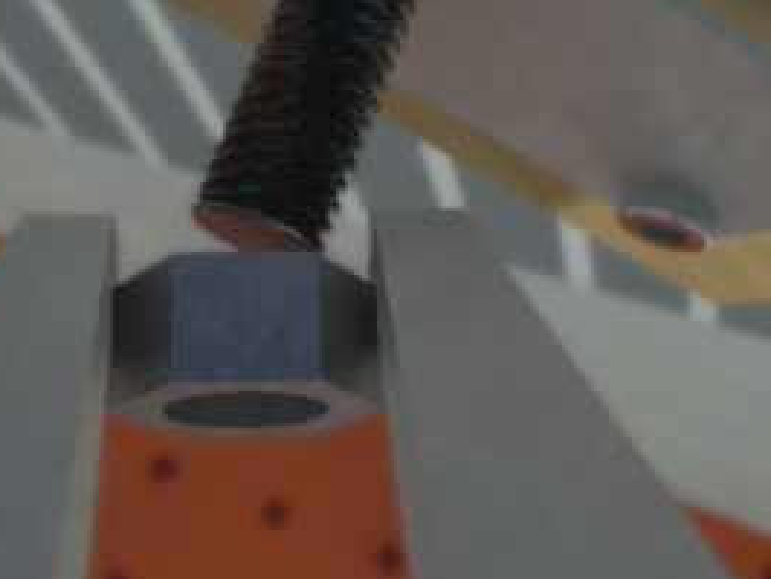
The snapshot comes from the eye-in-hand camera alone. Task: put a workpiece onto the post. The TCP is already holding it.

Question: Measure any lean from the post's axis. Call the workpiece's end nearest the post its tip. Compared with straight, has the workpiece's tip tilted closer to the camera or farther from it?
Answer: Farther from the camera.
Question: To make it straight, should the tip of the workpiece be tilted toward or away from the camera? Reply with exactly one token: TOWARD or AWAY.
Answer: TOWARD
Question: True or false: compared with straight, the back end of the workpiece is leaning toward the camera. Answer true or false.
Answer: true
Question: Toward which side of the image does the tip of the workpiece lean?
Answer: Left
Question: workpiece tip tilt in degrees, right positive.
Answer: -21
